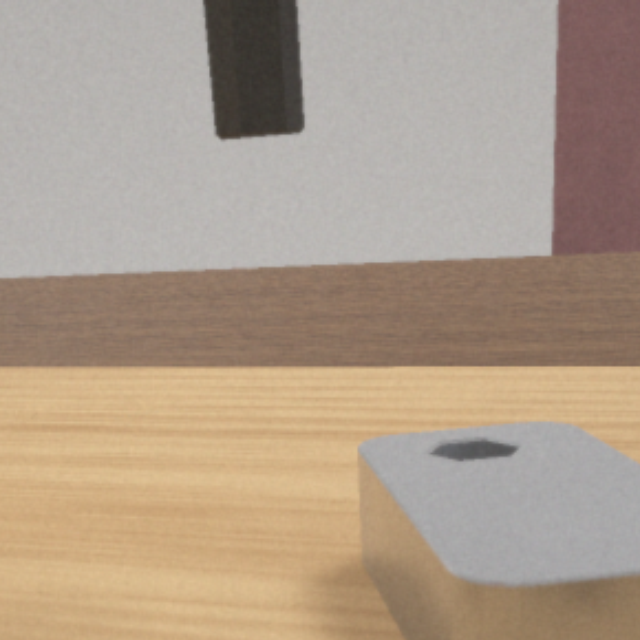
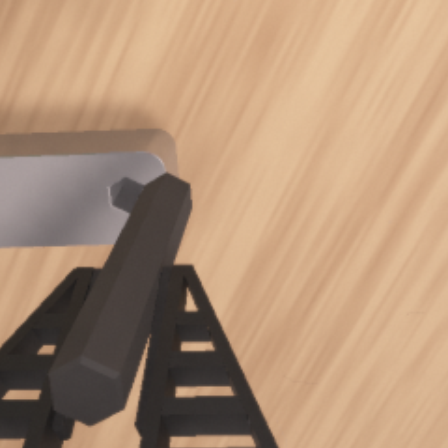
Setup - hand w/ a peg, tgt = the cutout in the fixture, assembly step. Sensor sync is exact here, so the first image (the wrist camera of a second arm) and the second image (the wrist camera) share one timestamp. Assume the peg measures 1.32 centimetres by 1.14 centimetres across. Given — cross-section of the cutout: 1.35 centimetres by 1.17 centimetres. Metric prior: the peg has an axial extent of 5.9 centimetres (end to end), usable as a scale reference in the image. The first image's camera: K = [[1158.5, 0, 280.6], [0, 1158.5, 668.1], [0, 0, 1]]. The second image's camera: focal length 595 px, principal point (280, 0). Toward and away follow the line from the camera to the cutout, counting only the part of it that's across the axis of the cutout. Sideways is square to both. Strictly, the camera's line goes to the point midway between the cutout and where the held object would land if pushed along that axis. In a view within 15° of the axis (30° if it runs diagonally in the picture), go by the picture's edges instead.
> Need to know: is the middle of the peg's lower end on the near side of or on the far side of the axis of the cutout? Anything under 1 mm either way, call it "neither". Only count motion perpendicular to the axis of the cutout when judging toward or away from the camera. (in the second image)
near side

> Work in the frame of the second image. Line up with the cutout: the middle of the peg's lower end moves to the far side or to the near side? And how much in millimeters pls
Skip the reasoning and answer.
far side, 33.9 mm
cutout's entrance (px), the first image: (473, 448)
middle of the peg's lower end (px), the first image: (260, 136)
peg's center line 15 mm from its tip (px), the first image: (251, 19)
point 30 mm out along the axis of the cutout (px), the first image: (473, 224)
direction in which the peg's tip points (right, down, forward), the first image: [0.08, 0.90, 0.42]
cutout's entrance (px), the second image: (127, 196)
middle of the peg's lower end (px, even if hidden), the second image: (169, 194)
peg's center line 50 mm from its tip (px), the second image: (103, 351)
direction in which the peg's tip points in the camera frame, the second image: [0.04, -0.21, 0.98]
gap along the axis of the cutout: 42.8 mm
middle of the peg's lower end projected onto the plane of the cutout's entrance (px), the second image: (197, 123)
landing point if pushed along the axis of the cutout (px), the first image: (280, 427)
